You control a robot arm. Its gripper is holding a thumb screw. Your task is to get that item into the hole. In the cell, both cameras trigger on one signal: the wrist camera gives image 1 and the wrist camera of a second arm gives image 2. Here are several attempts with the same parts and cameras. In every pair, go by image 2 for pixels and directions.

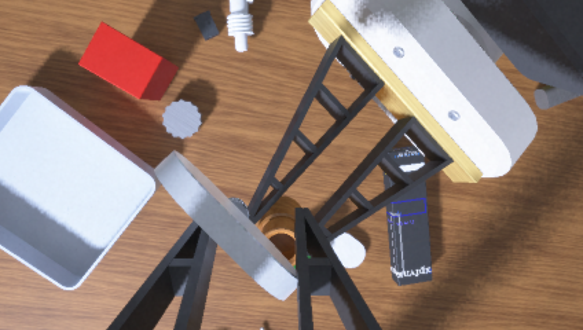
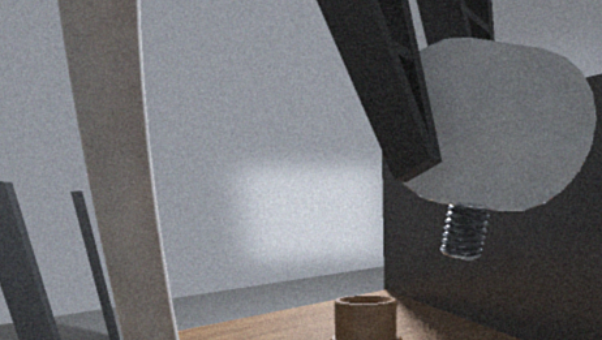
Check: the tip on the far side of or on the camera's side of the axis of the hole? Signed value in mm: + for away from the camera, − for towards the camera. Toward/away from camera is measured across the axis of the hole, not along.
0

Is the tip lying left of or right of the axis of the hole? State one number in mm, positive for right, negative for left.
23

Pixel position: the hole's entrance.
[365, 299]

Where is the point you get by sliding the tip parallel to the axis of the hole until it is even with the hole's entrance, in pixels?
[458, 300]

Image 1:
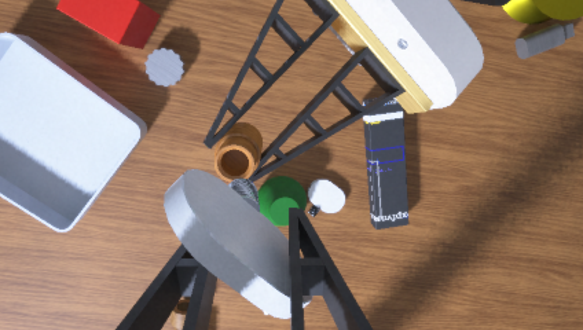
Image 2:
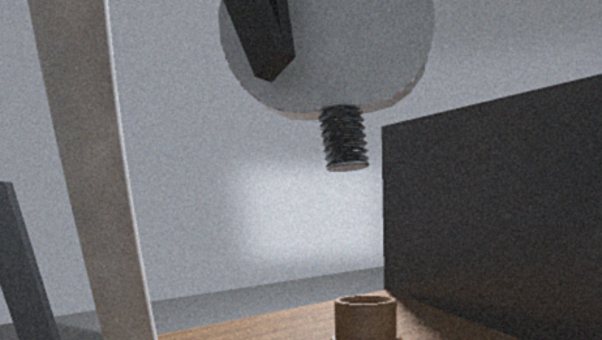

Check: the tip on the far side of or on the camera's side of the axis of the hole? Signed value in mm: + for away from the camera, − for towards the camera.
-5

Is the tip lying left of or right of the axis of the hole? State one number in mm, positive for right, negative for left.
-4

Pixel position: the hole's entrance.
[365, 299]

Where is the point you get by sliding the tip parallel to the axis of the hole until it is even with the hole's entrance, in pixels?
[351, 302]

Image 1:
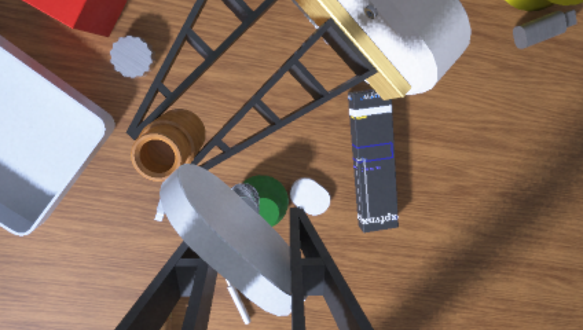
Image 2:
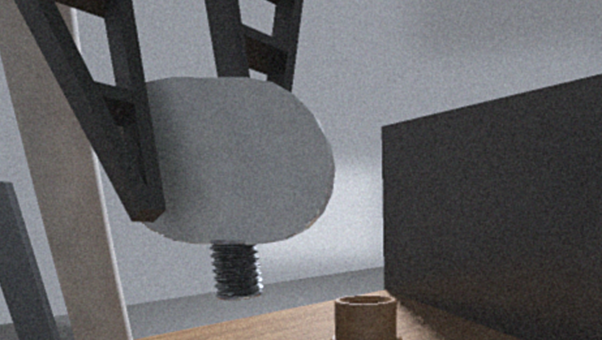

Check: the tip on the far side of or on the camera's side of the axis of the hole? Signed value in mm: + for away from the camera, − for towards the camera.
-4

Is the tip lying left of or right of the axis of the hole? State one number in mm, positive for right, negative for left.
-29

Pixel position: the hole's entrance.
[365, 299]

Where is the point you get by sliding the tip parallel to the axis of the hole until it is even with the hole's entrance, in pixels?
[240, 306]

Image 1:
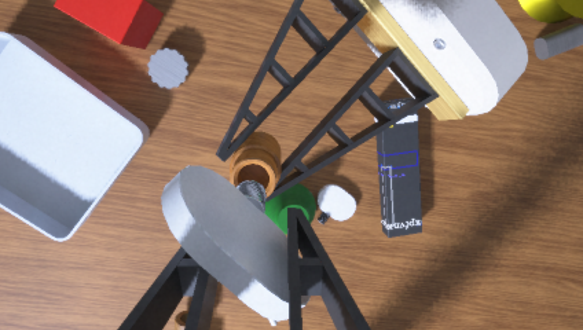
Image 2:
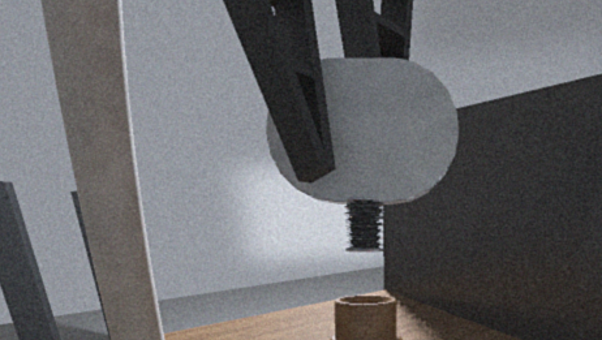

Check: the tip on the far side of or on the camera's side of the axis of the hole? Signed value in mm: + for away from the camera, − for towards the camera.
0

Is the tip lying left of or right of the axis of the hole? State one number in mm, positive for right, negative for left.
0

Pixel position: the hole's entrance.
[365, 299]

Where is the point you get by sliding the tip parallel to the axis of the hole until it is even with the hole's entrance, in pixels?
[365, 299]

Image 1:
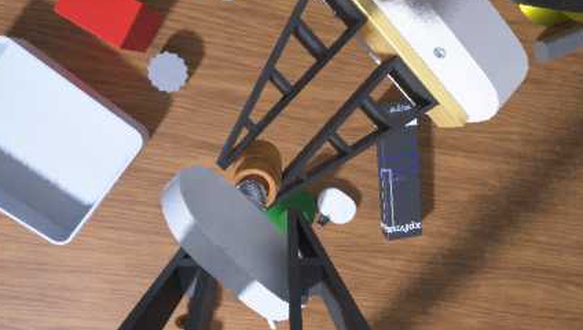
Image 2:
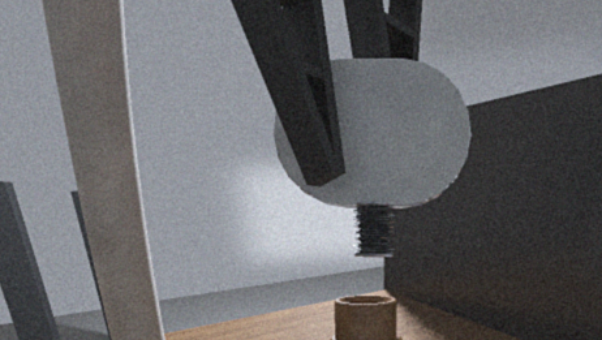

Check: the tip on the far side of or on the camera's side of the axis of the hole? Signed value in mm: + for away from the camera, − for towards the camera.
-2

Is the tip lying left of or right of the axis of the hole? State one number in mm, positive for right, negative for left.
2

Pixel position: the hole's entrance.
[365, 299]

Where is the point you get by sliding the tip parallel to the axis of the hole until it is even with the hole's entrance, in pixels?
[374, 300]

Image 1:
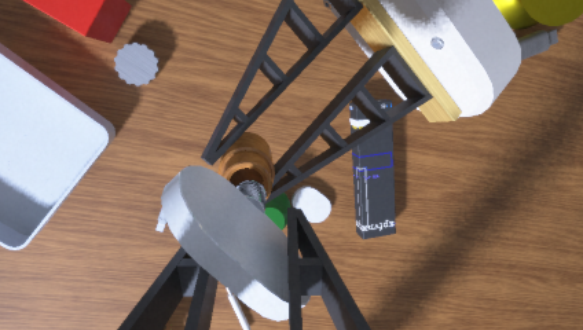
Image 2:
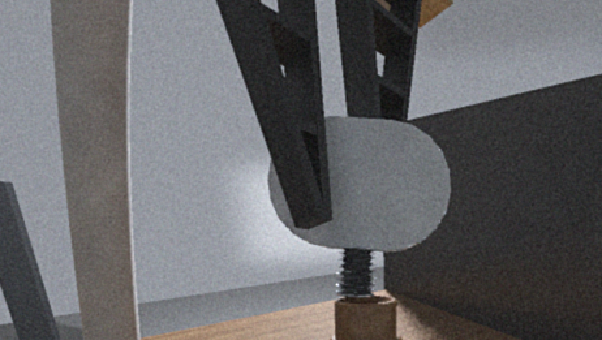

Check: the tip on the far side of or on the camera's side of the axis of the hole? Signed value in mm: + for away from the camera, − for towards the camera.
1

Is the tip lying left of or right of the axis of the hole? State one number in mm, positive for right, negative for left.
-3

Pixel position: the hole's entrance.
[365, 299]

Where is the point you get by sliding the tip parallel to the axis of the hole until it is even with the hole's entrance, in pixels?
[355, 298]
